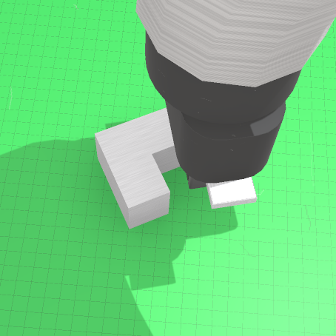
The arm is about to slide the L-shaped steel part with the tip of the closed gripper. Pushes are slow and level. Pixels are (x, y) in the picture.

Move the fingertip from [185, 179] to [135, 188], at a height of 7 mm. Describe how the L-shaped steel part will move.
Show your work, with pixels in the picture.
In the picture, it goes mostly left.
The center of mass is at [155, 154]. Projected to the push's height, it's at [155, 161].
The push's line passes below the center of mass.
Pushing left, below the center of mass, turns it clockwise.
Answer: It slides, and turns clockwise by about 20° (seen from above).
